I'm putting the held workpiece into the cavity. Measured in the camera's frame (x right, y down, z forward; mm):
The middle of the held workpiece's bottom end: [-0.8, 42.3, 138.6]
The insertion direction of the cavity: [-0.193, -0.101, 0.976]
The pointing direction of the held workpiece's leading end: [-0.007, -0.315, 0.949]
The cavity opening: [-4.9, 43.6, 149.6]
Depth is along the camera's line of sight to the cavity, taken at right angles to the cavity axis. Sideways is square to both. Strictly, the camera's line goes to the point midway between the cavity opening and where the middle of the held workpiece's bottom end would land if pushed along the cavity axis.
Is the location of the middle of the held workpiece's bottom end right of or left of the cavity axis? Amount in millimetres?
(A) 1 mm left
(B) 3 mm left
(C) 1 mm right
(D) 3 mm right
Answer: D

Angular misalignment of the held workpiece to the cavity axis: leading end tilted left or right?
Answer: right

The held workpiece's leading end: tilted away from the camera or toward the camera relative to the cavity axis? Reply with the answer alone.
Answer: toward

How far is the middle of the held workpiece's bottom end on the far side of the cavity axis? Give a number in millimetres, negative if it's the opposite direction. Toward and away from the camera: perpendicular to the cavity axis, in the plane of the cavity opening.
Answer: -2
